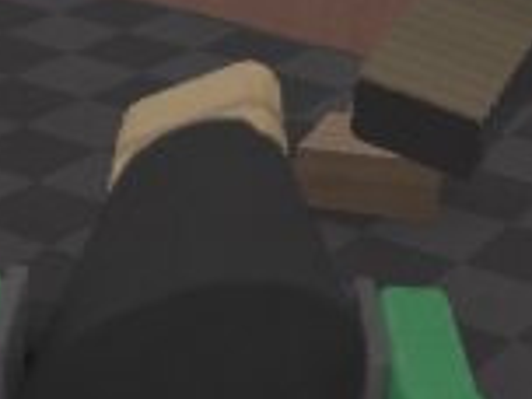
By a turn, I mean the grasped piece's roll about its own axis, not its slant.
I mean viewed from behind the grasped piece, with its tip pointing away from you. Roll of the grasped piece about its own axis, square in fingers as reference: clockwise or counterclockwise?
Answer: counterclockwise
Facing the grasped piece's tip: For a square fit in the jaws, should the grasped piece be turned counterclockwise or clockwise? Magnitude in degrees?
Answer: 24° counterclockwise
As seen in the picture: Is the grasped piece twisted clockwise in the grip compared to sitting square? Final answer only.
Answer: no
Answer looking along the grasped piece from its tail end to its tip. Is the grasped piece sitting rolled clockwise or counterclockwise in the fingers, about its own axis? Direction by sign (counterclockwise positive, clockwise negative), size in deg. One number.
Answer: 24
